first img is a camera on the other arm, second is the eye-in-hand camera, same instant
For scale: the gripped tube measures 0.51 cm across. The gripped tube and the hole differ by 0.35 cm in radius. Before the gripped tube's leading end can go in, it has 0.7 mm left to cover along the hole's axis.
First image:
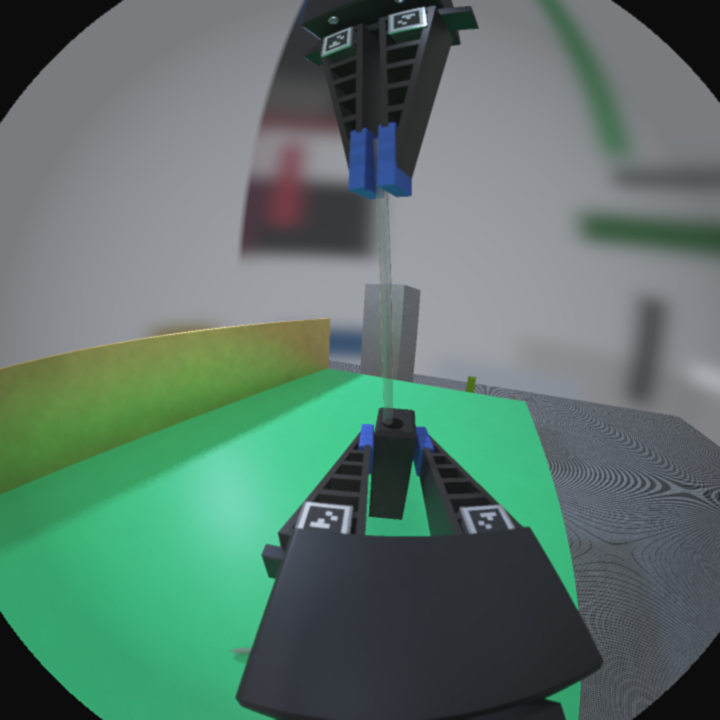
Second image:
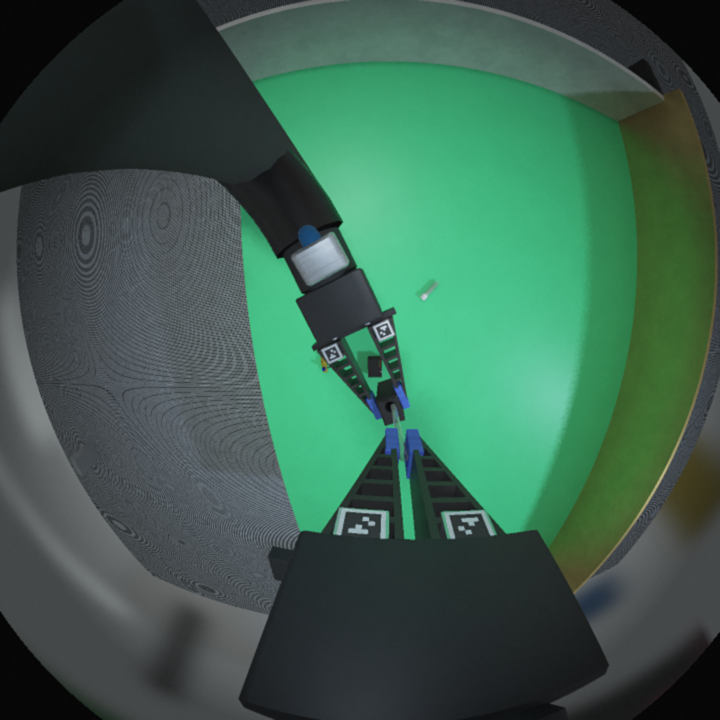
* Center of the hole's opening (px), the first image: [393, 423]
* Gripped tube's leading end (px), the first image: [388, 421]
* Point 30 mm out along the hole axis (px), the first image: [397, 373]
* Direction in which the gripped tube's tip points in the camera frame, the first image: [0.05, 0.88, 0.47]
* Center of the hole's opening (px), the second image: [390, 406]
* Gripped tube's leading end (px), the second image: [393, 406]
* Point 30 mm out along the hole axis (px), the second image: [391, 418]
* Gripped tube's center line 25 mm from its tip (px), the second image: [394, 411]
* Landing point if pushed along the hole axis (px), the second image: [393, 405]
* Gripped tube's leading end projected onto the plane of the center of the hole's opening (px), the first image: [388, 423]

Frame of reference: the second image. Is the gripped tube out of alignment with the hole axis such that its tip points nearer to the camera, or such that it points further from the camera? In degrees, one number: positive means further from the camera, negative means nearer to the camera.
10

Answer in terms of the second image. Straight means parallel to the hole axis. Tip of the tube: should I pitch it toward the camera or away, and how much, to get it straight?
Toward, 10°

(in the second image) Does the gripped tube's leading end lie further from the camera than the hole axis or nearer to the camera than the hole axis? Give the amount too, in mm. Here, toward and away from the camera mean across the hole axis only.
1.0 mm nearer

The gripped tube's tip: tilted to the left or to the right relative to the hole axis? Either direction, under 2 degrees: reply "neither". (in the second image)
neither

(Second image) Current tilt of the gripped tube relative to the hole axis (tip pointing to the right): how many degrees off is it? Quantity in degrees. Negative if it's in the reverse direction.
-1
